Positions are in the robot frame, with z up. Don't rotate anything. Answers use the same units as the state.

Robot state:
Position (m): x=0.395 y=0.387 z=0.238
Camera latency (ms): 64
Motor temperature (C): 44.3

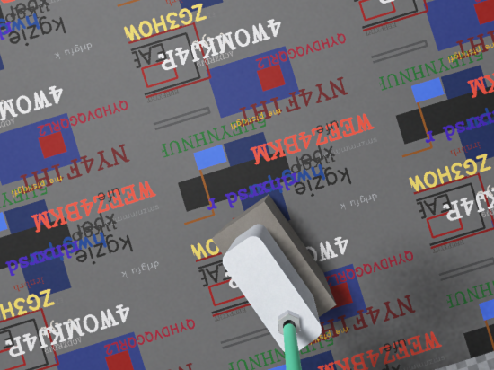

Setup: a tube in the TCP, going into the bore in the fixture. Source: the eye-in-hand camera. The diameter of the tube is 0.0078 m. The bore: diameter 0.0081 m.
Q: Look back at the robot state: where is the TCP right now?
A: x=0.395 y=0.387 z=0.238
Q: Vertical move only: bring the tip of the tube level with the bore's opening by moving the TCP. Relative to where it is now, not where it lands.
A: x=0.000 y=0.000 z=-0.005
